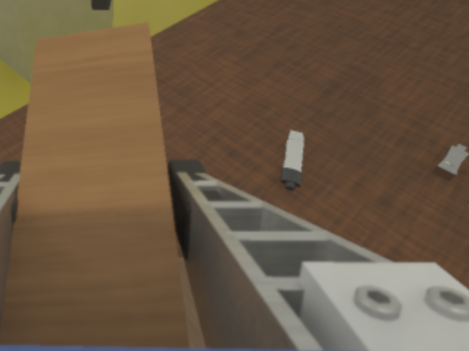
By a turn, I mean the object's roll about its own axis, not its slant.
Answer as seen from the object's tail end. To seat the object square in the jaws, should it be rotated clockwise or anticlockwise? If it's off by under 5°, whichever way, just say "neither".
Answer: Clockwise

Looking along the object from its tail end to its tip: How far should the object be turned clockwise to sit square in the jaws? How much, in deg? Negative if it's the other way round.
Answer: 9.0

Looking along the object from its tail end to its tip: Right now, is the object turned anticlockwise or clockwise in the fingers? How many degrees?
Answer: Anticlockwise, 9.0°
